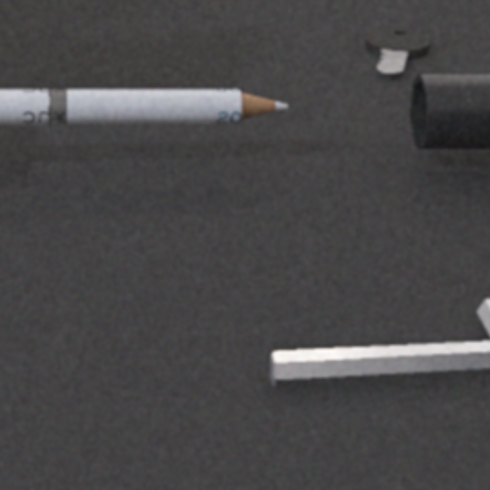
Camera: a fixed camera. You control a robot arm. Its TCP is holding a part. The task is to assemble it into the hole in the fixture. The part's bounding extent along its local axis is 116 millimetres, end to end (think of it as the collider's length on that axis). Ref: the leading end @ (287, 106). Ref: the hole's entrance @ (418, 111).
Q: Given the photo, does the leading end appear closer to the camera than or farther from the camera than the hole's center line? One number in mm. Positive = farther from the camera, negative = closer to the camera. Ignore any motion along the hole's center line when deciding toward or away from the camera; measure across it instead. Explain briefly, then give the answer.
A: Leading end at (287, 106), hole at (418, 111)
Gap along the axis ≈ 32.5 mm
Pushed straight in, it lands at (417, 106)
Its miss has a component of 1.0 px farther from the camera
Scale that way ≈ 0.99 px/mm
Offset = 1.0 / 0.99 = 1.0 mm
=> 1.0

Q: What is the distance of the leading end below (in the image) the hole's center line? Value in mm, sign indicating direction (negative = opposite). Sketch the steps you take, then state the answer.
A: Leading end at (287, 106), hole at (418, 111)
Gap along the axis ≈ 32.5 mm
Pushed straight in, it lands at (417, 106)
Its miss has a component of 5.9 px up in the image
Scale that way ≈ 4.07 px/mm
Offset = 5.9 / 4.07 = 1.4 mm
=> -1.4

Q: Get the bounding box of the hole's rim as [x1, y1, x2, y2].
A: [411, 80, 426, 143]

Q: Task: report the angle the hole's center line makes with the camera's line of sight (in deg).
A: 76 degrees

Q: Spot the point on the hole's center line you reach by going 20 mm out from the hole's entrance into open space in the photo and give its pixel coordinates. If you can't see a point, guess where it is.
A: (338, 112)

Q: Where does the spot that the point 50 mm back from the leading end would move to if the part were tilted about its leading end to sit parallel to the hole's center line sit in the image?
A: (77, 107)

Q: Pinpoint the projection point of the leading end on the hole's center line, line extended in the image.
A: (288, 112)
